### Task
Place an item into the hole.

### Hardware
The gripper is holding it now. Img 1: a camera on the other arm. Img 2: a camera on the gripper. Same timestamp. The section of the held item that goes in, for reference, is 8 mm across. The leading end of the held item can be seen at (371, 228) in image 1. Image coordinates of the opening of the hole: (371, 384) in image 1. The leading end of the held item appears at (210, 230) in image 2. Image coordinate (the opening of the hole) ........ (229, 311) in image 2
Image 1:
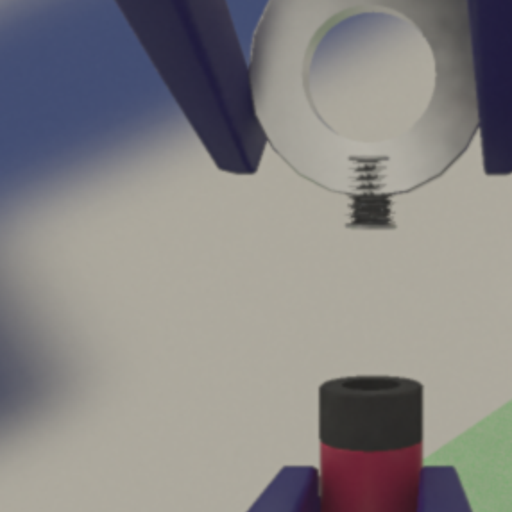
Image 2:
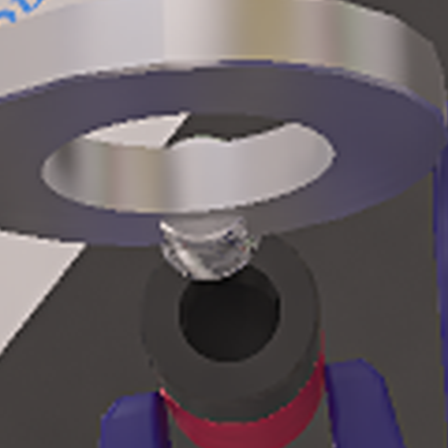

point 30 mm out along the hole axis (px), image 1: (371, 182)
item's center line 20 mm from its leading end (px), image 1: (370, 88)
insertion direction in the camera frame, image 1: [-0.01, 0.99, 0.13]
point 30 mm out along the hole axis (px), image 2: (204, 202)
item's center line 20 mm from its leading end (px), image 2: (189, 140)
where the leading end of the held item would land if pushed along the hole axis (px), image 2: (229, 311)
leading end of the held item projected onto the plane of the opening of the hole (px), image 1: (371, 384)
